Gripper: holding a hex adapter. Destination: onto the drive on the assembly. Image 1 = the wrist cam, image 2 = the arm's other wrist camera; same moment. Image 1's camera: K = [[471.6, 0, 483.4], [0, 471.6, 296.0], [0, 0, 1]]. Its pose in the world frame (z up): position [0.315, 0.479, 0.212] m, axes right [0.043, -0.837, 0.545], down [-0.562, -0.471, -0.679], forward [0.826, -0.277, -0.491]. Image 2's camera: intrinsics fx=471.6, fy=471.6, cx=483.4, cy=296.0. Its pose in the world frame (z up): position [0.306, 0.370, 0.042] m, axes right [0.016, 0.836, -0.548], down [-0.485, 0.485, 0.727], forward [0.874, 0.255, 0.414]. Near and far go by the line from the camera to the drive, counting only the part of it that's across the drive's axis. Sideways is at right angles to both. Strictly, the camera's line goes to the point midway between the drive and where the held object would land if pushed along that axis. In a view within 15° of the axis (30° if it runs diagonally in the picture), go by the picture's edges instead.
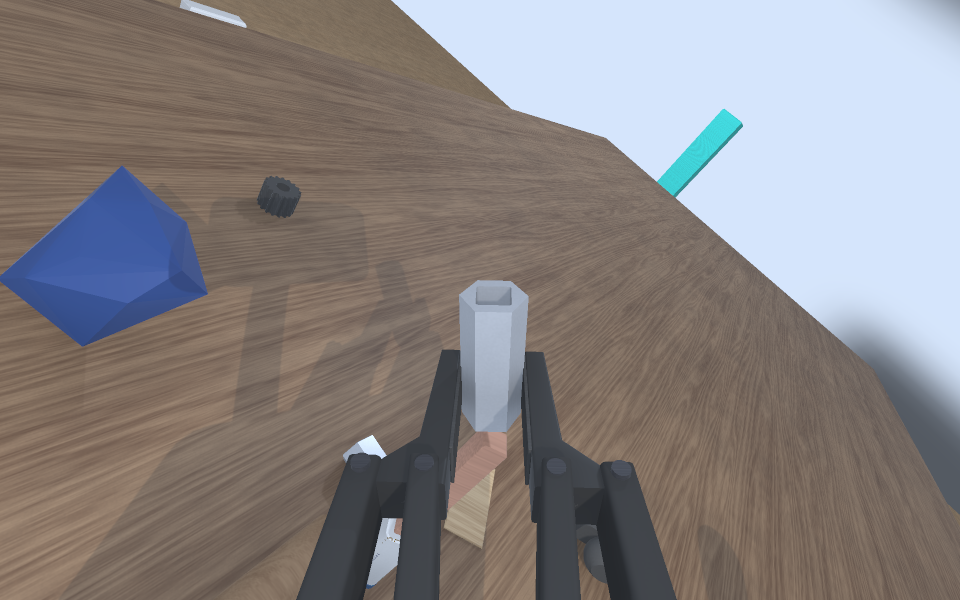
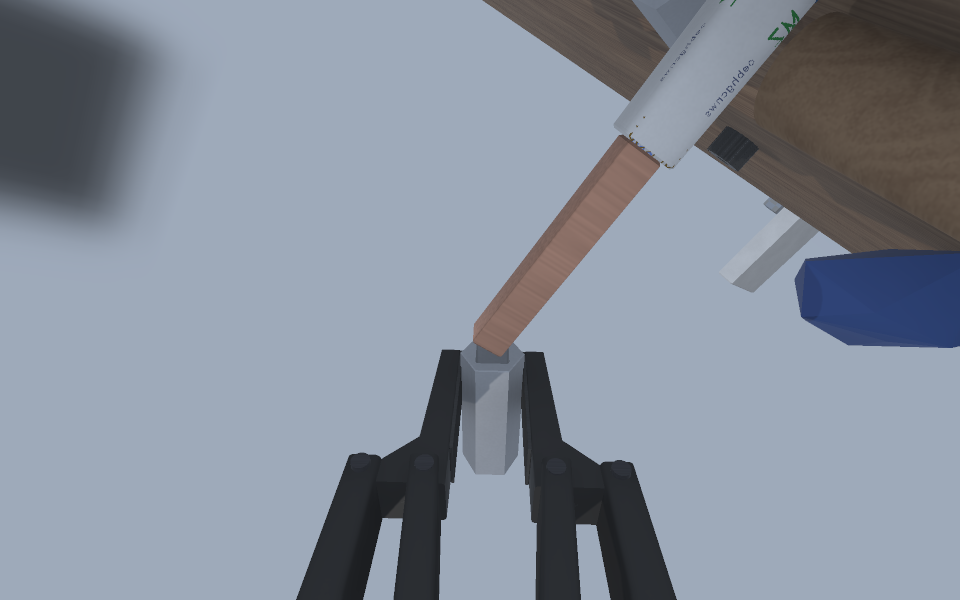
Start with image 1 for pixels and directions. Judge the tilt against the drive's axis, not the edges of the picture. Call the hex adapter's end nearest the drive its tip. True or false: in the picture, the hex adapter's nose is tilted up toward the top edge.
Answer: False
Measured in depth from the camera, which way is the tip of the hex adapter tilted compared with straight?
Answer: Away from the camera
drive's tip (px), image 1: (496, 439)
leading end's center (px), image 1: (491, 412)
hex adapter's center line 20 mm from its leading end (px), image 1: (492, 365)
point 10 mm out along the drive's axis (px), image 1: (513, 423)
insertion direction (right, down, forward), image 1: [-0.55, 0.68, 0.49]
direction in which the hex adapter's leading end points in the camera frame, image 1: [-0.01, 0.85, 0.52]
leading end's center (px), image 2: (492, 352)
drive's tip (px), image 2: (486, 341)
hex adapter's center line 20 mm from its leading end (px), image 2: (491, 401)
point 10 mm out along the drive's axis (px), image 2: (467, 365)
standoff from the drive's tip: 5.2 mm
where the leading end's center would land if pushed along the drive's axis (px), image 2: (502, 341)
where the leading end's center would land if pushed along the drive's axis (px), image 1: (482, 421)
